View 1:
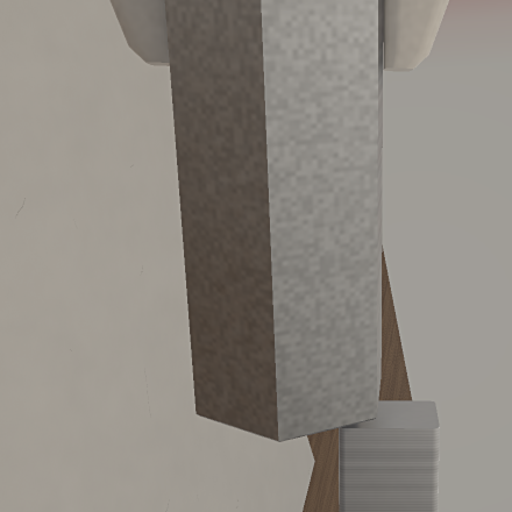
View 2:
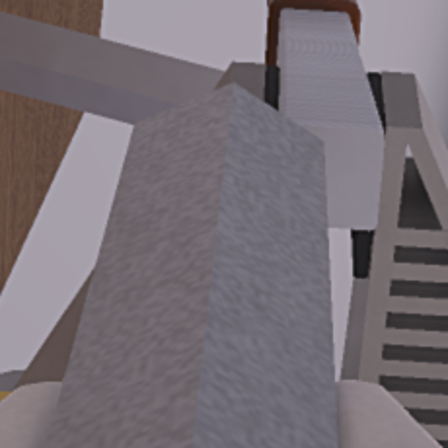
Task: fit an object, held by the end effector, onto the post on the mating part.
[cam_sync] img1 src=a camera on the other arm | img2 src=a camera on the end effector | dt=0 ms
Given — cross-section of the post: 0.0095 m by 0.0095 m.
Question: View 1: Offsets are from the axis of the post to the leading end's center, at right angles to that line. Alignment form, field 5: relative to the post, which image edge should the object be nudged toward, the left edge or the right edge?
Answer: Right edge
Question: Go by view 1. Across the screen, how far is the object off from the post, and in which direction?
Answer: 9.4 mm to the left
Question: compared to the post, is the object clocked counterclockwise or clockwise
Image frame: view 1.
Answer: clockwise
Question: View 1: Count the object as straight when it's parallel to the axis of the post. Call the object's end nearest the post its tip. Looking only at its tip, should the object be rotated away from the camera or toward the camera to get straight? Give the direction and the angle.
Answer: Toward the camera, 10°
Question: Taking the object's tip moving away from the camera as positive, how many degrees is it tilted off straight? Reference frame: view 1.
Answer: 10°
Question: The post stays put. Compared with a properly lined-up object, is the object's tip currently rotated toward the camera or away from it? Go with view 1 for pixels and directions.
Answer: The tip is rotated 10° away from the camera.
